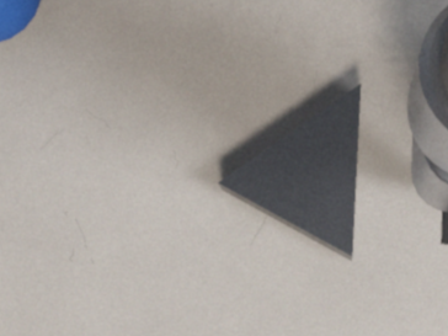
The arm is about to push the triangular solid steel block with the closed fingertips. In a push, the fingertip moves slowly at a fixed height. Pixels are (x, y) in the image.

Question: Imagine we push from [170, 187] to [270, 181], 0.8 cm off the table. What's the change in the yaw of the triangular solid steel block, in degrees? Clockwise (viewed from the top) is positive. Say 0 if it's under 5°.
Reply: 0
